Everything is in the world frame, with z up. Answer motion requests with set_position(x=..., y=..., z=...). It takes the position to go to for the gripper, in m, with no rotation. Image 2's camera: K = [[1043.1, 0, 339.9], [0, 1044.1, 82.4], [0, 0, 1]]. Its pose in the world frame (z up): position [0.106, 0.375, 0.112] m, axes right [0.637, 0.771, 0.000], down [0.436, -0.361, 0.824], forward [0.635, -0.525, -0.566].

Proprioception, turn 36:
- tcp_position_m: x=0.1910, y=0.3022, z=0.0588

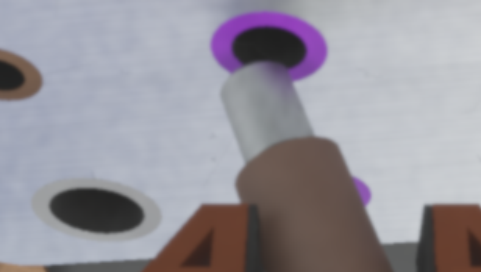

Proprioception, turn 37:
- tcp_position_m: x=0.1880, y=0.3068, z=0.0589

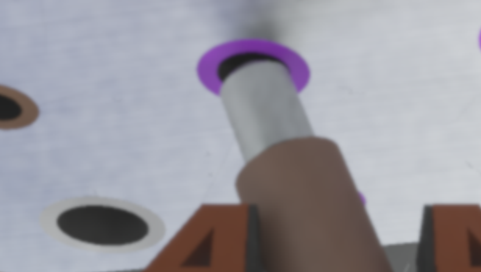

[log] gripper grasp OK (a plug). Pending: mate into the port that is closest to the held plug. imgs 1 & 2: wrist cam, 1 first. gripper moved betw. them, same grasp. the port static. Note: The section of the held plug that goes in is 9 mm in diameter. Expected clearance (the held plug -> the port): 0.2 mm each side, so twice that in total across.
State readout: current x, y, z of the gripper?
x=0.1880, y=0.3068, z=0.0589
